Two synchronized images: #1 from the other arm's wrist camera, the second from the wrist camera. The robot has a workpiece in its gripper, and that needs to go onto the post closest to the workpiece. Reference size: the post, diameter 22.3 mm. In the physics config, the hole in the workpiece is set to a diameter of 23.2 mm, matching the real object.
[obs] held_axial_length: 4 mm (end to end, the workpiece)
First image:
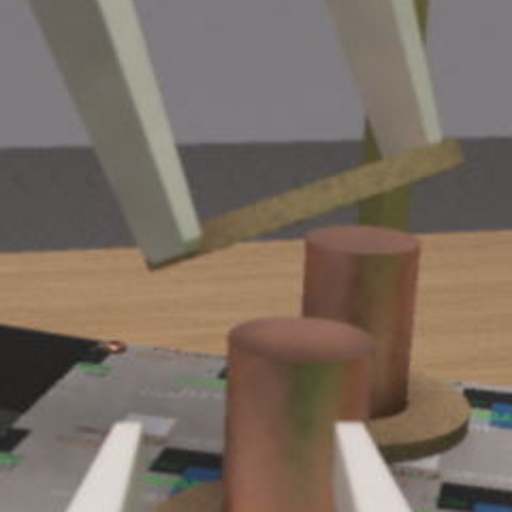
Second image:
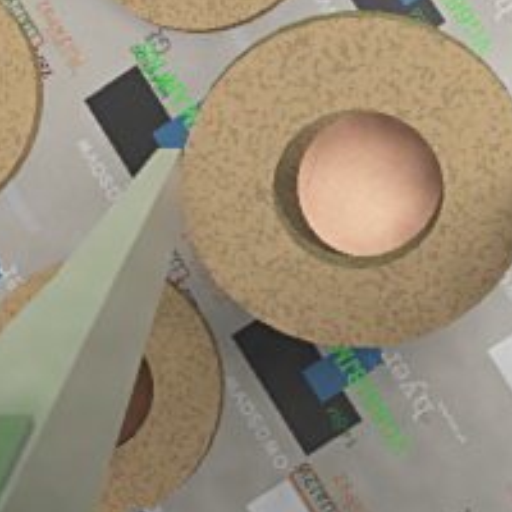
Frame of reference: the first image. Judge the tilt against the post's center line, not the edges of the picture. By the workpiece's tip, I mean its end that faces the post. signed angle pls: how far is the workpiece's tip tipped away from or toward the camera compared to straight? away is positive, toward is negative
-13°
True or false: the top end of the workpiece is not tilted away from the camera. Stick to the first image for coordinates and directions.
False
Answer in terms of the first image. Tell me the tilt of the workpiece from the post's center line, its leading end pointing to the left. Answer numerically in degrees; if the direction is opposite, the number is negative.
-22
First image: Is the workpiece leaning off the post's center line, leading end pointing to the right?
yes
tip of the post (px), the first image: (301, 339)
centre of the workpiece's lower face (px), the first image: (305, 219)
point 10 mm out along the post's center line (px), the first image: (305, 274)
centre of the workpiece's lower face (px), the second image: (358, 180)
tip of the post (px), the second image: (369, 184)
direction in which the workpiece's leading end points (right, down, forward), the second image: [0.00, -0.36, 0.93]
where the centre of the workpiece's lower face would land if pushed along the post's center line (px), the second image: (371, 186)
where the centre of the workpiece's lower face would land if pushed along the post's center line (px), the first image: (298, 338)
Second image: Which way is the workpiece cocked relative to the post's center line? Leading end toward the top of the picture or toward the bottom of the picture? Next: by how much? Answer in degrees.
up, 24°
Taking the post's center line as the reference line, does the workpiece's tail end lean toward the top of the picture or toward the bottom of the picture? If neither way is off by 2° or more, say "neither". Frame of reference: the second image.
down
